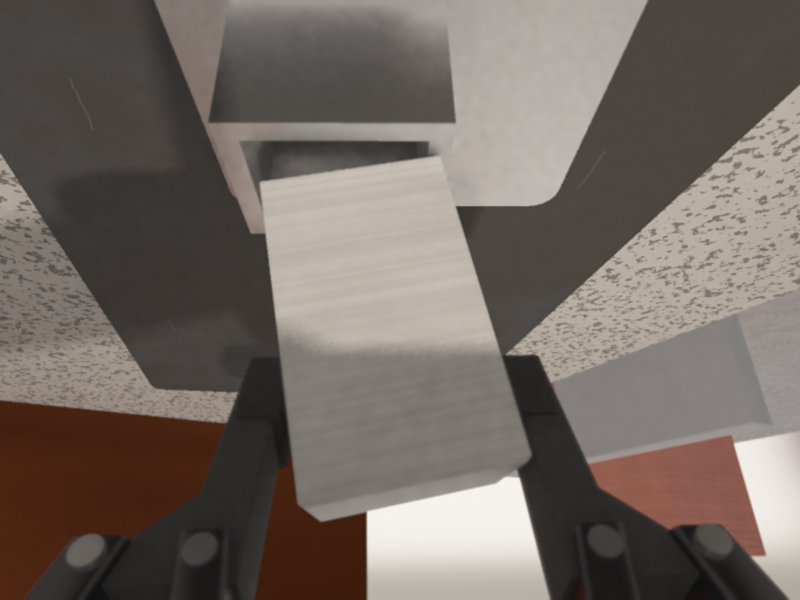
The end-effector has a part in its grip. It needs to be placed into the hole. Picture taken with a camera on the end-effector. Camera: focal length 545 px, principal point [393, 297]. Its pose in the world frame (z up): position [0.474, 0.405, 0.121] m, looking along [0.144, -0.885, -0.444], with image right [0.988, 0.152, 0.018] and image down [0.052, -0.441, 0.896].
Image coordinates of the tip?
[353, 206]
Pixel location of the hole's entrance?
[339, 186]
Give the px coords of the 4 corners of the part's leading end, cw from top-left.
[263, 181], [435, 156], [426, 226], [284, 249]
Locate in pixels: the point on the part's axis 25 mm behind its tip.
[373, 300]
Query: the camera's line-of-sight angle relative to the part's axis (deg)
54
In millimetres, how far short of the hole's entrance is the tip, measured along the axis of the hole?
3.8 mm
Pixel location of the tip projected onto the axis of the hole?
[339, 199]
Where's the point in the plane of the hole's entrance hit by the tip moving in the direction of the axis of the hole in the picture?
[354, 193]
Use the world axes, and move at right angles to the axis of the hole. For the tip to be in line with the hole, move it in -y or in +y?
+y
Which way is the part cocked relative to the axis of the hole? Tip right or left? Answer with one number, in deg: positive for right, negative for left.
-10
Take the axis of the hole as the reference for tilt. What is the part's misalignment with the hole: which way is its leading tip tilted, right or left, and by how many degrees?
Left, 10 degrees
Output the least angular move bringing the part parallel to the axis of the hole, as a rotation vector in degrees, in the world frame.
[1, -10, 0]
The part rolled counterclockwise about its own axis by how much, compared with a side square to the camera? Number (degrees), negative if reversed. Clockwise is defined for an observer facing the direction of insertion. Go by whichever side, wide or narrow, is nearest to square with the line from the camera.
-4
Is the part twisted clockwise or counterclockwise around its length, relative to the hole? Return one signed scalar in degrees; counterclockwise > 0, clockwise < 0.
0
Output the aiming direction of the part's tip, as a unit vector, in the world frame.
[-0.18, -0.02, -0.98]
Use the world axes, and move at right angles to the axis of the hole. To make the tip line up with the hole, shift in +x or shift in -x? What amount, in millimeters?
3.6 mm -x
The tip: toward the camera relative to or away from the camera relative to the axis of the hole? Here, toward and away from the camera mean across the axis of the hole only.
away
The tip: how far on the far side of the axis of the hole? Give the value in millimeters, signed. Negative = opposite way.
+2.6
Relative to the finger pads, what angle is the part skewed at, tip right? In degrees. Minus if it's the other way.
-10
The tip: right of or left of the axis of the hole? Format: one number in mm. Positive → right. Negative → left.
+3.5
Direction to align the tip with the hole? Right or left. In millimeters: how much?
3.5 mm left
